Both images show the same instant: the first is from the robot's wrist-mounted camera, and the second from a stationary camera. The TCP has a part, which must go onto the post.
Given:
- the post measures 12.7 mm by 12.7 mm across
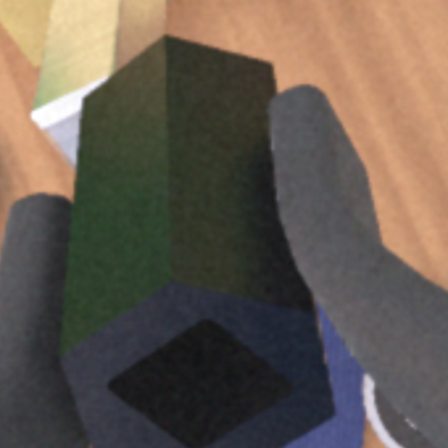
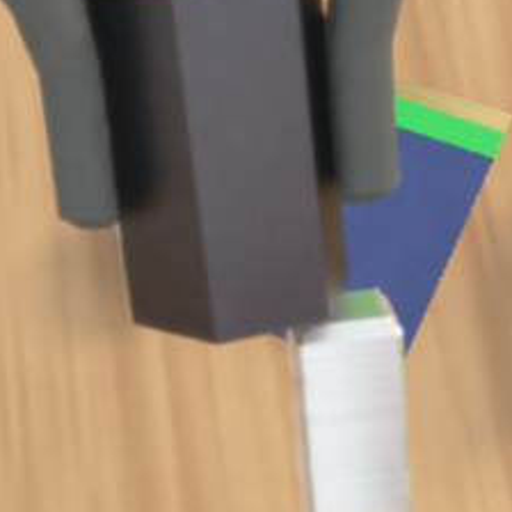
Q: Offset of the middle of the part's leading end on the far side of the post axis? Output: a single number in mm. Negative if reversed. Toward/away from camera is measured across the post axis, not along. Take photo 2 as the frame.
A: 2.1
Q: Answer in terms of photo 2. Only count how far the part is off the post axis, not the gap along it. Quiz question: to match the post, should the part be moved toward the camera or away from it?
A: Toward it
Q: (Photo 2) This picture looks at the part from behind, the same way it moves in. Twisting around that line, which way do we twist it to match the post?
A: Clockwise.
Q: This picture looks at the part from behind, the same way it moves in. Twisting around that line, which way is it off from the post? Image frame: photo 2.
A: Counterclockwise.
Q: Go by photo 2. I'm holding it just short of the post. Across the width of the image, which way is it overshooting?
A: To the left.
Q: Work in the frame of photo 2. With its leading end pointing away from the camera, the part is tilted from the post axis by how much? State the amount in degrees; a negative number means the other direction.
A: -1
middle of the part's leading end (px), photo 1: (187, 123)
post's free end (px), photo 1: (96, 137)
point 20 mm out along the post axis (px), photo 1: (83, 249)
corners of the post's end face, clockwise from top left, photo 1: (38, 125), (109, 91), (152, 149), (83, 182)
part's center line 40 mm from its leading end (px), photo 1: (200, 385)
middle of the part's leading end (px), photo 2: (243, 301)
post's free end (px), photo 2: (341, 307)
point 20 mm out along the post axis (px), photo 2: (330, 146)
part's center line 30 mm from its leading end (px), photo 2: (213, 55)
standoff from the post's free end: 1.0 mm
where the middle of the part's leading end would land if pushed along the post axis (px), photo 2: (243, 309)
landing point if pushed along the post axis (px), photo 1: (187, 118)
